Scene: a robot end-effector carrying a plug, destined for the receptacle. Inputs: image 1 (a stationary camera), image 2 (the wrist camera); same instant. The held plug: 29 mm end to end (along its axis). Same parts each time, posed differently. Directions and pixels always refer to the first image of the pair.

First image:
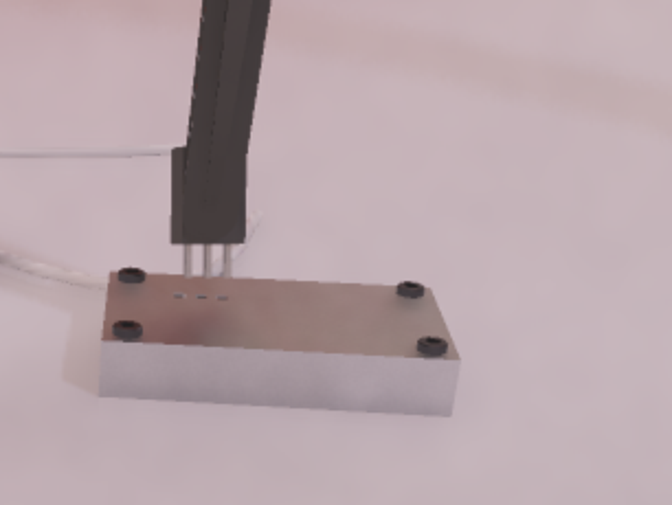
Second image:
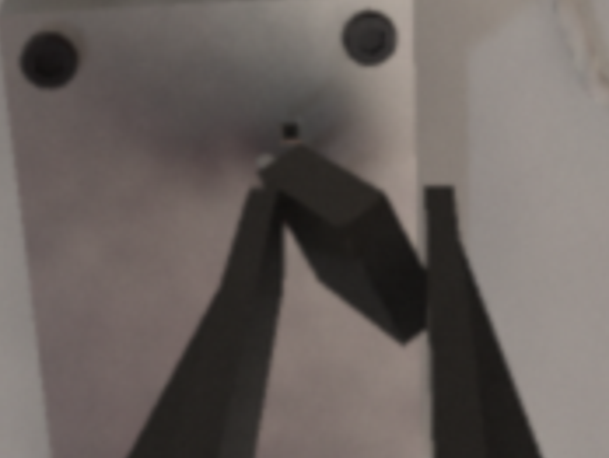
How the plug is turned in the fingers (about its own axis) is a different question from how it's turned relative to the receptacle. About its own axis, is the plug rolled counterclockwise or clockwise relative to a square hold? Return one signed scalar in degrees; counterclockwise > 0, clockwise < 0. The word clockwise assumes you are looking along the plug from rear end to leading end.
26

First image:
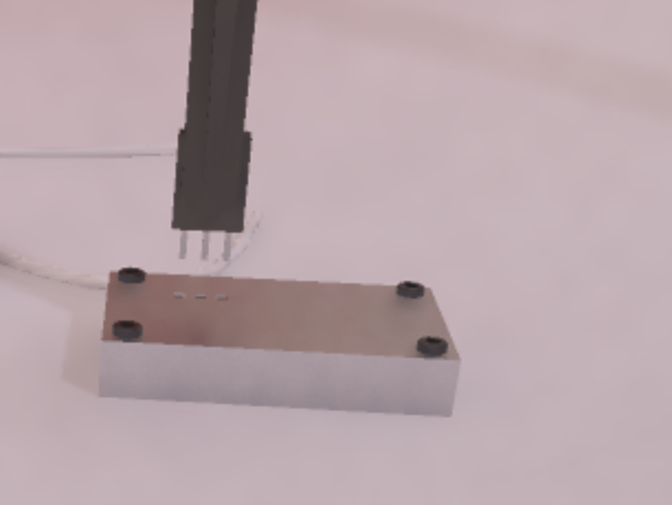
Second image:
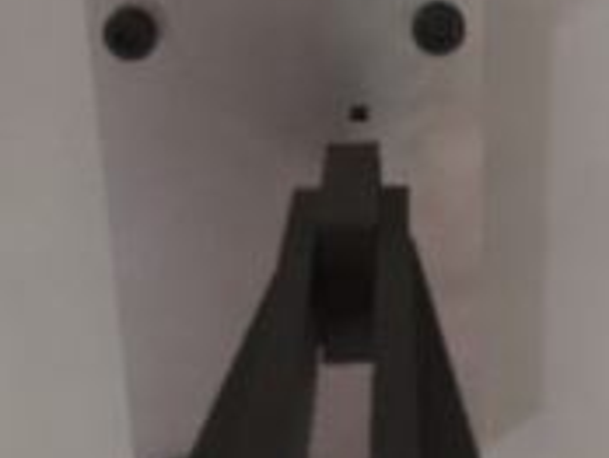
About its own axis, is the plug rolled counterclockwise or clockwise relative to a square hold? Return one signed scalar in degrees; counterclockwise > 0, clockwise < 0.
0

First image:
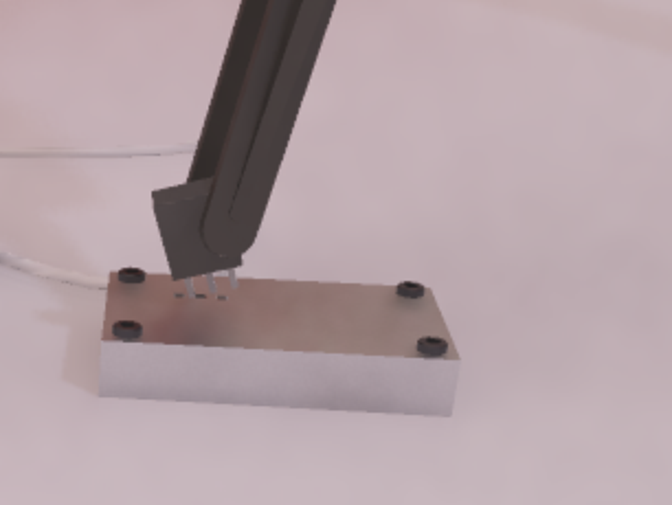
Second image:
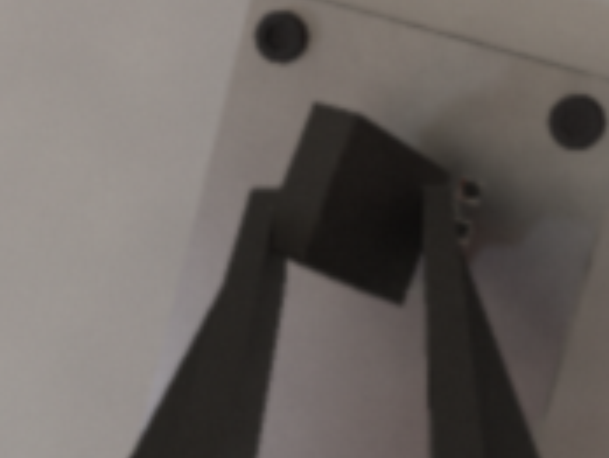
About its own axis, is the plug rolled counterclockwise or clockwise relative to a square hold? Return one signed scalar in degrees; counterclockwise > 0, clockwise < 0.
-24
